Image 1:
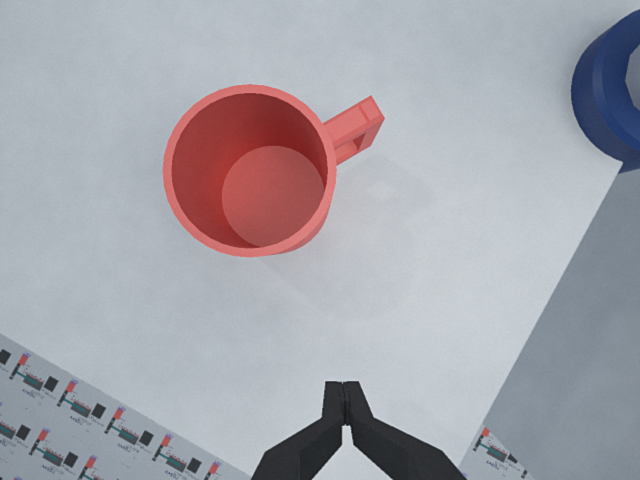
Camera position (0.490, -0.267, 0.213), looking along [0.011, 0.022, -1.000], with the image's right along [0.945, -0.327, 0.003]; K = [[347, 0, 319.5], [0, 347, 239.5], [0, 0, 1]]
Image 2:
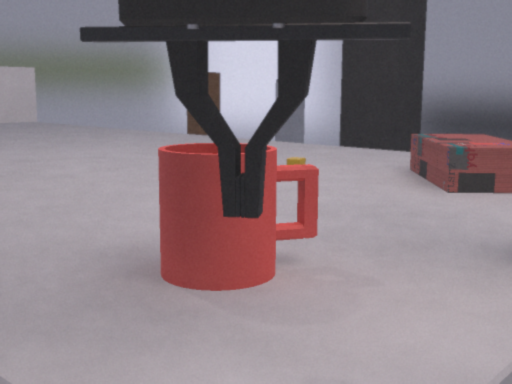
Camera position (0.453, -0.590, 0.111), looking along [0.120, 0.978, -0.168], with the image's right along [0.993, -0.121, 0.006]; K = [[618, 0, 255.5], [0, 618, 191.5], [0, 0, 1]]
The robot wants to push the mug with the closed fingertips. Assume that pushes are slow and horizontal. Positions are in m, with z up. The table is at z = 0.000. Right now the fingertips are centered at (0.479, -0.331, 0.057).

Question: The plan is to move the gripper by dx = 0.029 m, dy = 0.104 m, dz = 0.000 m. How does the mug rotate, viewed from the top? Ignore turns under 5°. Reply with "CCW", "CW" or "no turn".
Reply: CCW

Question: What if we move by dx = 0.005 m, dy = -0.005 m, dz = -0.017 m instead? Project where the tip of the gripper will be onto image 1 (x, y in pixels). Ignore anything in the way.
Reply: (353, 385)

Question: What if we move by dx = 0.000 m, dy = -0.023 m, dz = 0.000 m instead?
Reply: (358, 441)

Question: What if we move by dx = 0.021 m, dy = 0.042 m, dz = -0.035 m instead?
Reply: (349, 280)

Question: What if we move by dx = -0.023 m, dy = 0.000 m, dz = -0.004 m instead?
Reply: (293, 405)

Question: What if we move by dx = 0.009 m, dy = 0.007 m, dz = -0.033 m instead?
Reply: (349, 349)

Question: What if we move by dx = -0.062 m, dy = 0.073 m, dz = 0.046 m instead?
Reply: (89, 299)
